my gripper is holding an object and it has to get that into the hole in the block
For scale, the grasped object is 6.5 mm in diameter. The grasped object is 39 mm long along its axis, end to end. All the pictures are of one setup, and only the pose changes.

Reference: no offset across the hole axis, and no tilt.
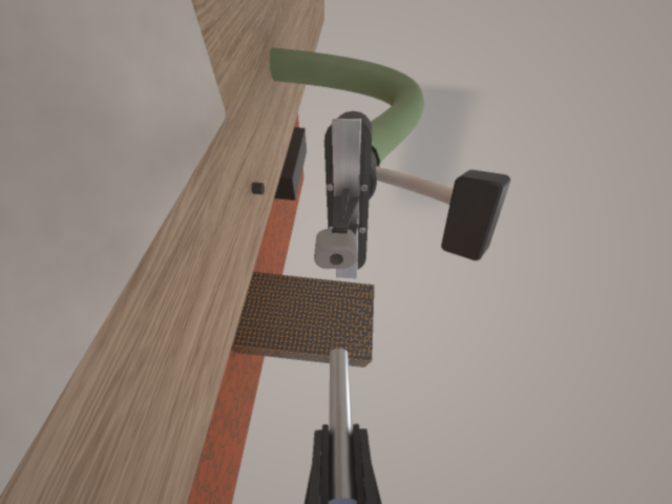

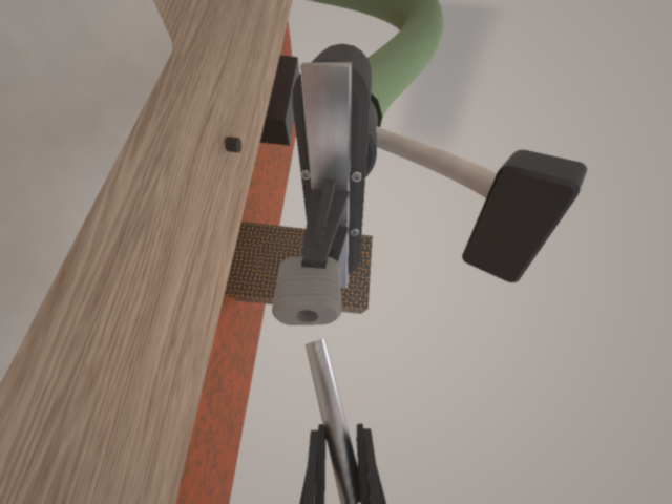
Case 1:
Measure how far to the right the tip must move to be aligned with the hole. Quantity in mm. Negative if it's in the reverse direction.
-3.1
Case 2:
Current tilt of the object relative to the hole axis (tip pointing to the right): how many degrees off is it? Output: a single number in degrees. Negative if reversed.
-17
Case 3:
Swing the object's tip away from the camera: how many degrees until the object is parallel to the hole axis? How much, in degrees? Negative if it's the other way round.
20
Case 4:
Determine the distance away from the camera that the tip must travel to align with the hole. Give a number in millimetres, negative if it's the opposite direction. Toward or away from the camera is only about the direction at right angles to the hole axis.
2.0

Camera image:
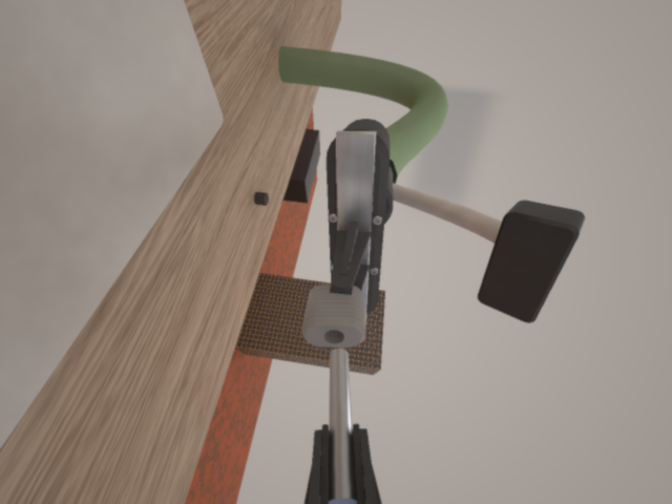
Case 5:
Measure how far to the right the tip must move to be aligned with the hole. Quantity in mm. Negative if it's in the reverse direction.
-1.9
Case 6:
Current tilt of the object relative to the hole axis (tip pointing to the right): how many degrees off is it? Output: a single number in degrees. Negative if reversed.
-3
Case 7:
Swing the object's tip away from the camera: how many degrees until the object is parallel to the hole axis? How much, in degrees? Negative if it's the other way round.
0
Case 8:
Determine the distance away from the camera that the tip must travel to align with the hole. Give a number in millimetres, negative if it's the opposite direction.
-0.5

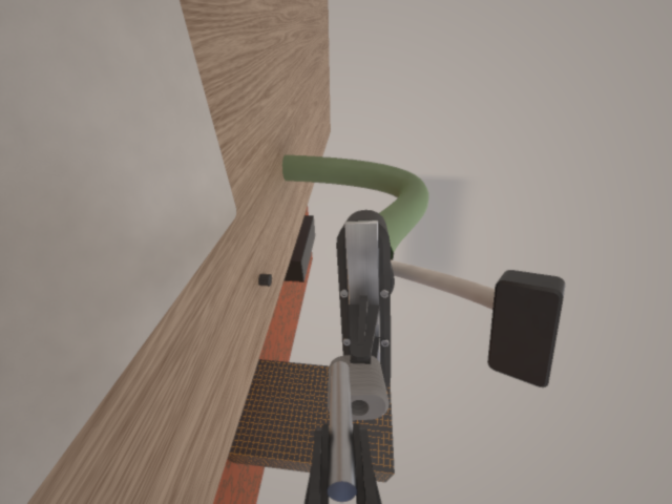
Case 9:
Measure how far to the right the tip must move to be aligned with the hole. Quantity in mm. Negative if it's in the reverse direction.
6.2
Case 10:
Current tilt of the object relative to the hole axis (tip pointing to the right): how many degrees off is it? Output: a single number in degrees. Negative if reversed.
0
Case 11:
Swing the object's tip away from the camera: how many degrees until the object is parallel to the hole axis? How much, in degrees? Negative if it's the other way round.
0
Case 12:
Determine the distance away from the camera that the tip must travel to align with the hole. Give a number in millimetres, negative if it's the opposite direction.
19.0

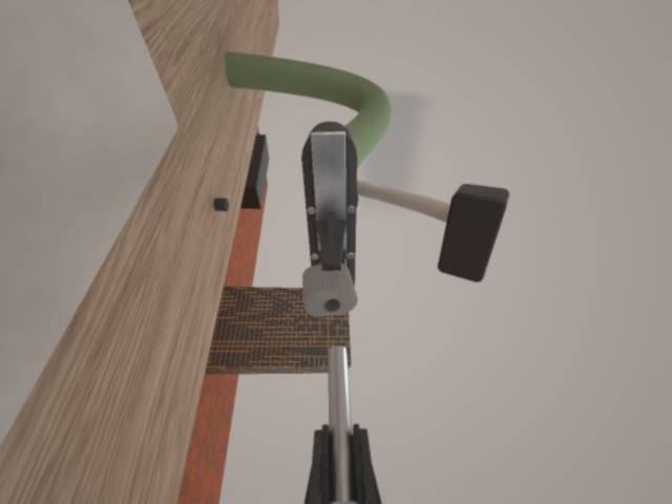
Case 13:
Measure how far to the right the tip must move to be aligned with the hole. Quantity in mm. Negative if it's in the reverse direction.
1.4
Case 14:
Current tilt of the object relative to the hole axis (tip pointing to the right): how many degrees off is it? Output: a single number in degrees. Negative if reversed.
7
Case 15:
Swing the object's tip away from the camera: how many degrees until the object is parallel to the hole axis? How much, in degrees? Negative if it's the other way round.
4
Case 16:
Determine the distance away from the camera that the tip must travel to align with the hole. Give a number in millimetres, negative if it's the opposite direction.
3.5

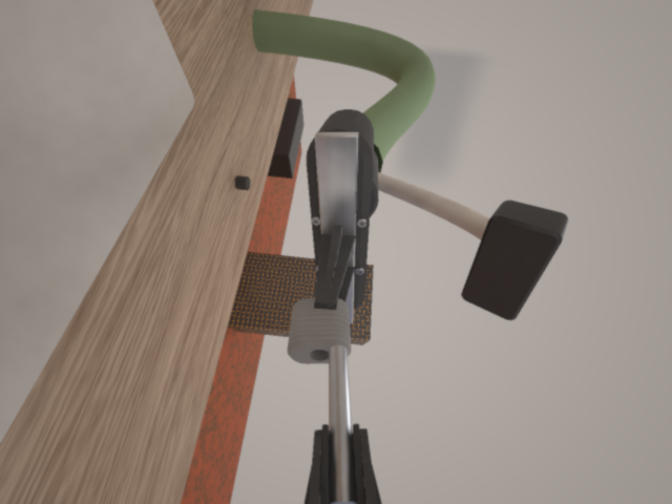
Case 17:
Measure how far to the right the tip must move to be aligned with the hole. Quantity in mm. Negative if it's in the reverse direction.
-6.5
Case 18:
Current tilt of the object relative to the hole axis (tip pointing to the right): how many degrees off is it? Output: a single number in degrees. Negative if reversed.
-1
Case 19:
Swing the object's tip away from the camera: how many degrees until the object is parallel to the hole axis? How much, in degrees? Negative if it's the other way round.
0
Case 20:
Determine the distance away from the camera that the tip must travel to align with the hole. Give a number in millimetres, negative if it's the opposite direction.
7.3

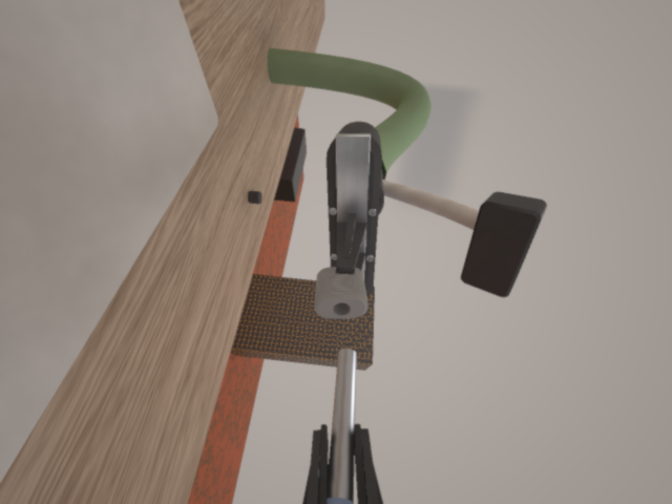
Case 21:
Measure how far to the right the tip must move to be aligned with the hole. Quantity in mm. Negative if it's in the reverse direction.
-1.2
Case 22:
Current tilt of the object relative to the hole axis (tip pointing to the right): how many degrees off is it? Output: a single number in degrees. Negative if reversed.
5
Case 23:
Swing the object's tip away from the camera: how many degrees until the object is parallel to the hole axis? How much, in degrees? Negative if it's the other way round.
0
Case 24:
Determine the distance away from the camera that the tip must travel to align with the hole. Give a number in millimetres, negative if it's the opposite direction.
3.7
